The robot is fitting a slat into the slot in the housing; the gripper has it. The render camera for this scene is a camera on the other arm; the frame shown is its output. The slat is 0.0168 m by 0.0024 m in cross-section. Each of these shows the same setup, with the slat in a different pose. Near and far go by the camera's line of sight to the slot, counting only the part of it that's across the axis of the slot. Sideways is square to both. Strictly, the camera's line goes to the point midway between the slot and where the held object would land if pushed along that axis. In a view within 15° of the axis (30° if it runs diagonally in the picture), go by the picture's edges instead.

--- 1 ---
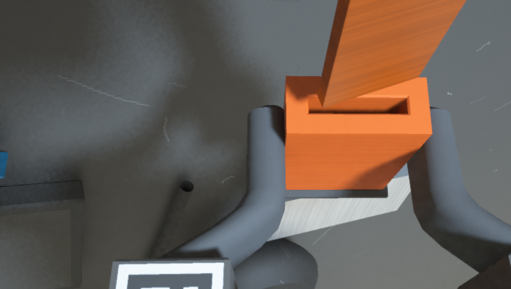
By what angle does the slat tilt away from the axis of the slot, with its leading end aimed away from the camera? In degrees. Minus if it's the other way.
0
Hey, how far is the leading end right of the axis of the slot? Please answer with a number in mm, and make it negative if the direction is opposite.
0
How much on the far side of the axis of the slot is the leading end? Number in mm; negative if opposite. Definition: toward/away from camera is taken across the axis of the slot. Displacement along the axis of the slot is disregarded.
0
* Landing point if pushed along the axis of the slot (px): (360,104)

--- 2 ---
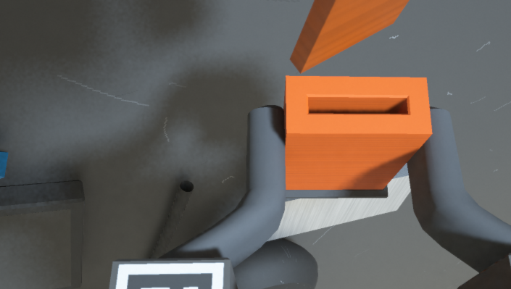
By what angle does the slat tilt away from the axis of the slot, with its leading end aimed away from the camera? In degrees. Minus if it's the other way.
-7
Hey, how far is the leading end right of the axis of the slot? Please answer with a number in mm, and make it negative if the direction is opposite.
-5
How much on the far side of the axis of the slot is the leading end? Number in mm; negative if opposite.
-2
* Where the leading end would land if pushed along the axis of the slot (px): (326,104)

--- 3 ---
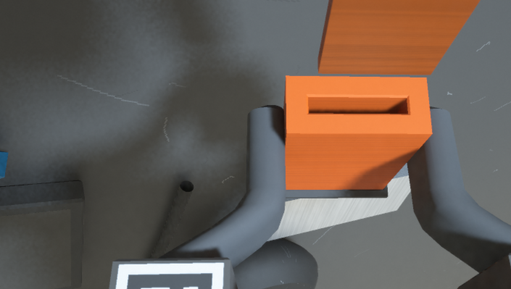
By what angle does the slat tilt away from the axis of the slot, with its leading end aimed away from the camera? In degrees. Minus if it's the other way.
0
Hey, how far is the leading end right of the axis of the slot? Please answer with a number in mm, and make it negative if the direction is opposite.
0
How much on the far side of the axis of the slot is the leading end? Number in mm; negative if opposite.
0
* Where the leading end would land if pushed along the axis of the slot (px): (358,104)

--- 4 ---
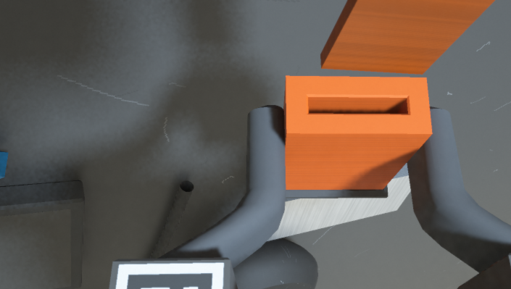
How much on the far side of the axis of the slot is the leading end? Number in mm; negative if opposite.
3
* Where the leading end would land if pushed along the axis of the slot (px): (361,91)

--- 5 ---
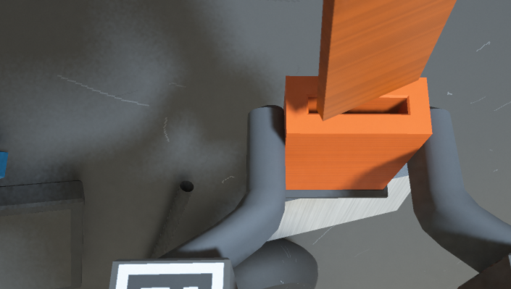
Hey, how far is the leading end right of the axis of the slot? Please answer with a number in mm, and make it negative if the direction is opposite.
1
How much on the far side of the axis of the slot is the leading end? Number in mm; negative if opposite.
-2
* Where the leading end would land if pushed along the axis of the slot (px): (358,114)

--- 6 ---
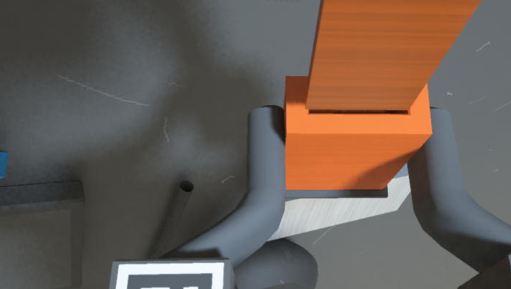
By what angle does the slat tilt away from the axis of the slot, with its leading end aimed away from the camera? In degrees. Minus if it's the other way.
0
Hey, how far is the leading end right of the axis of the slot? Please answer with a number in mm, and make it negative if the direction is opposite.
0
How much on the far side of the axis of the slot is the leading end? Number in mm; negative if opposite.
-3
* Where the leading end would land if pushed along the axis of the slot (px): (351,117)

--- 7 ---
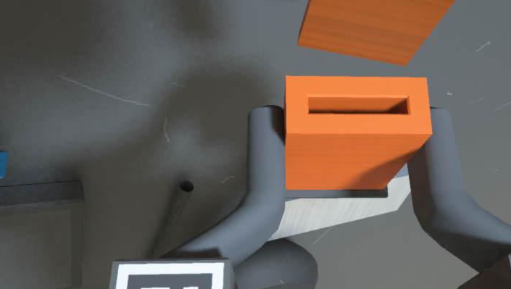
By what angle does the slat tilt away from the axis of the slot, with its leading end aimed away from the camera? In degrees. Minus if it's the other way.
-2
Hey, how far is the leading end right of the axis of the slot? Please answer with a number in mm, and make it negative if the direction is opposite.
-4
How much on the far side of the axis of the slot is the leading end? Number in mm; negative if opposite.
2
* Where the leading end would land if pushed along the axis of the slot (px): (340,87)

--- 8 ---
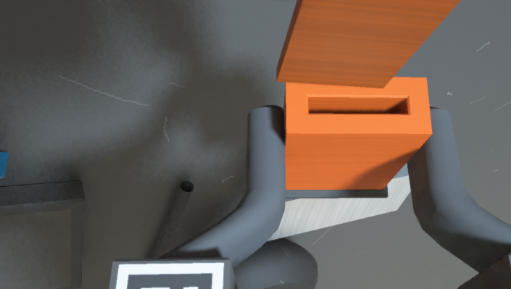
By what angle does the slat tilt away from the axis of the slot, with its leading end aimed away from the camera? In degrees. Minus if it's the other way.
1
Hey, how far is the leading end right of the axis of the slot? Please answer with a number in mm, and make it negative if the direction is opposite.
-6
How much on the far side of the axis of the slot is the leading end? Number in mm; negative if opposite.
-2
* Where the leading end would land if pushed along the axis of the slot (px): (323,104)
